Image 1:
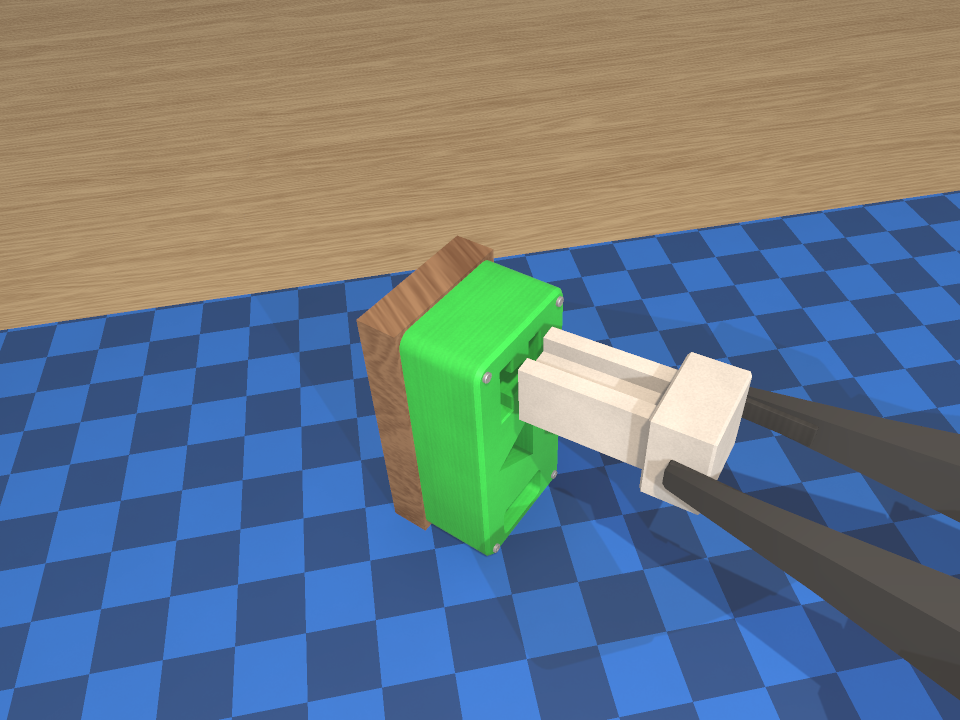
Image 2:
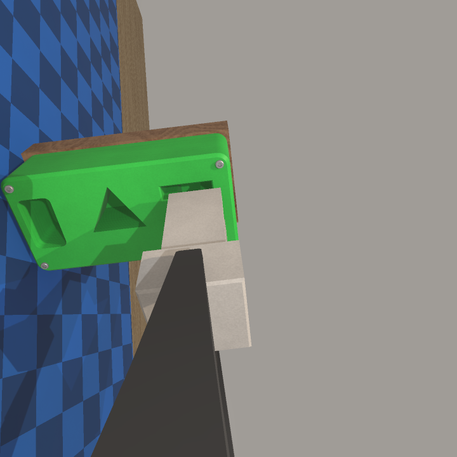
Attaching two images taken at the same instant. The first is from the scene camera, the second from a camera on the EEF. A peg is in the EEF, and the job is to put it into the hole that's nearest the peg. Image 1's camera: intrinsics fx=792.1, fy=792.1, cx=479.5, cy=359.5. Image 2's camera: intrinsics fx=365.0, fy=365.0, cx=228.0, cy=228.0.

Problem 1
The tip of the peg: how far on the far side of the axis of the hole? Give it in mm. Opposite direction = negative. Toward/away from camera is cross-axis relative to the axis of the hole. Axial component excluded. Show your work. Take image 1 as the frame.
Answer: Image 1: tip at (535, 373), hole at (521, 376)
Image 2: tip at (198, 212), hole at (189, 207)
Let g be the gap along the axis, d the offset away from image 1's camera, and s the offset downward in image 1
s ≈ -3.6 mm
In image 1 it looks 4.5 mm out along the axis: 0.92 g + 0.39 d = 4.5
In image 2 it looks 5.0 mm across the axis (right is positive): -0.59 d - 0.81 s = 5.0
Solving: g = 6.4 mm, d = -3.5 mm
Answer: -3.5
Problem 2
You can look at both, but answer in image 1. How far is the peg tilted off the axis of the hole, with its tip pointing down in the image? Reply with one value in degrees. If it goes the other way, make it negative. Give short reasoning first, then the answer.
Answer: Tip at (535, 373)
50 mm back along its center line: (657, 418)
If it were straight, that would be at (653, 426)
The difference has a component of 8.4 px up in the image
At about 2.77 px/mm, that's 8.4 / 2.77 = 3.0 mm
Its tail end leans asin(3.0 / 50) = 3° that way, so its tip points down in the image
Answer: 3
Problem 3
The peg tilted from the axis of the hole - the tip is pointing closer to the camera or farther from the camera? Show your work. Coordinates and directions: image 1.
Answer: If it were straight, the peg would be seen about 68° from end-on
It's seen about 70° from end-on
Its tail end leans 70 - 68 = 2° farther from the camera, so its tip points closer to the camera
Answer: Closer
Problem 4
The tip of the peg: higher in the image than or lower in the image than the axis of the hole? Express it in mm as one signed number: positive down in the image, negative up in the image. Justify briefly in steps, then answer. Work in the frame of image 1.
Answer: Tip at (535, 373), hole at (521, 376)
Gap along the axis ≈ 6.4 mm
Pushed straight in, it lands at (521, 367)
Its miss has a component of 9.1 px up in the image
Scale that way ≈ 2.54 px/mm
Offset = 9.1 / 2.54 = 3.6 mm
Answer: -3.6
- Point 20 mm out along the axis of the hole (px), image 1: (564, 396)
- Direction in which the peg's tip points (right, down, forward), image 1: [-0.86, -0.32, 0.40]
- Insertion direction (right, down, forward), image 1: [-0.82, -0.37, 0.44]
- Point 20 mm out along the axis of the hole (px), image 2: (188, 225)
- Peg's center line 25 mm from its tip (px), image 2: (198, 240)
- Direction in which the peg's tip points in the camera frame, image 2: [-0.06, -0.58, 0.81]
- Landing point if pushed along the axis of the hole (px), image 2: (198, 206)
